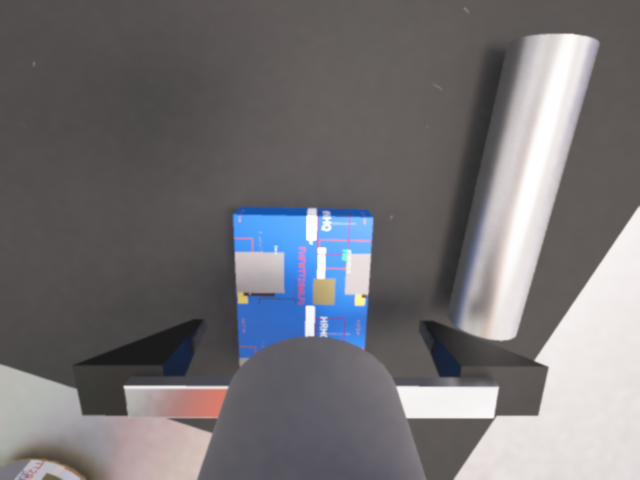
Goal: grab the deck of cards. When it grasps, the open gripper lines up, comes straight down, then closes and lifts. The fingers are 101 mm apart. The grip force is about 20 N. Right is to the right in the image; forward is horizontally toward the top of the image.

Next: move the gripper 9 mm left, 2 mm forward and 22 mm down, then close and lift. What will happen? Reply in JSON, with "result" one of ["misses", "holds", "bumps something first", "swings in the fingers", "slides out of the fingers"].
{"result": "holds"}

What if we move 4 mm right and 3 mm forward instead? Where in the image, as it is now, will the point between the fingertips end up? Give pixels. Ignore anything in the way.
[321, 319]

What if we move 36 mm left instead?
[236, 325]
